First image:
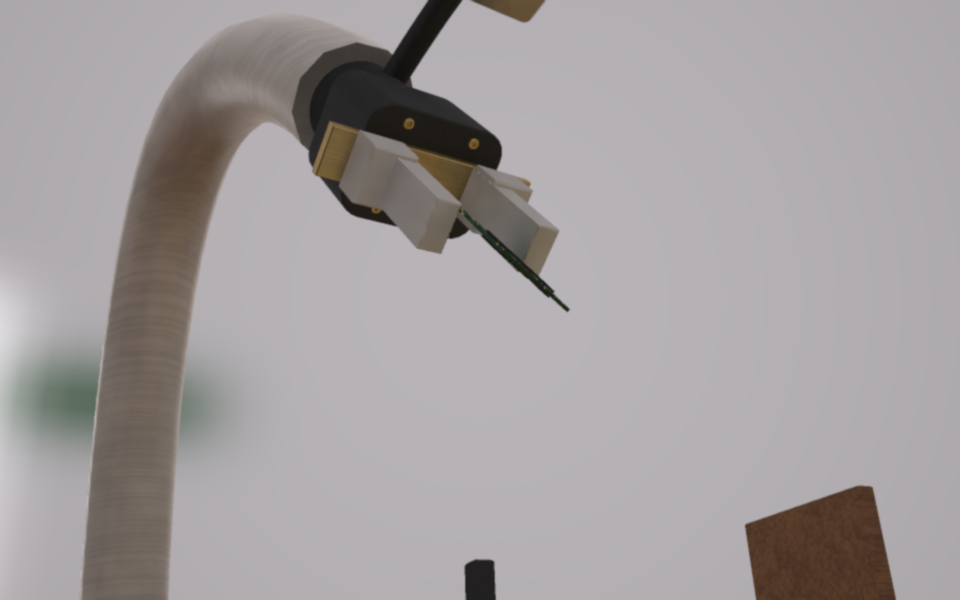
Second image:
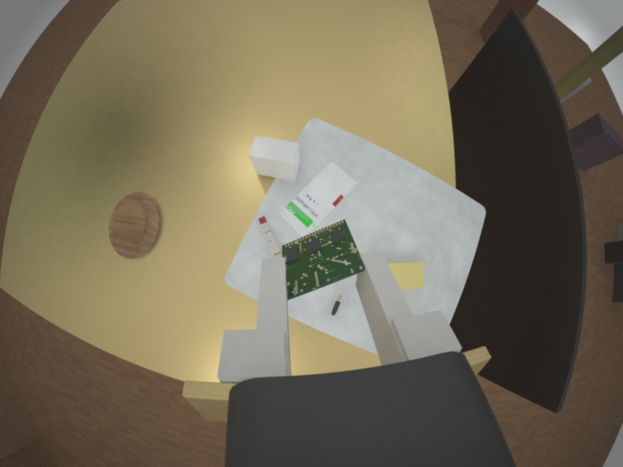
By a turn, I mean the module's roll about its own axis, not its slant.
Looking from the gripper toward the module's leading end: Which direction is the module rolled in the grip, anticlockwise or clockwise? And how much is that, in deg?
anticlockwise, 24 deg
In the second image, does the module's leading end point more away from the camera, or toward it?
away
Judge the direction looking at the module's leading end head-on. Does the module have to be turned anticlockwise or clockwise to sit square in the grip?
anticlockwise
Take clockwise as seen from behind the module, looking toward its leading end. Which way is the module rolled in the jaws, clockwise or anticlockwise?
anticlockwise
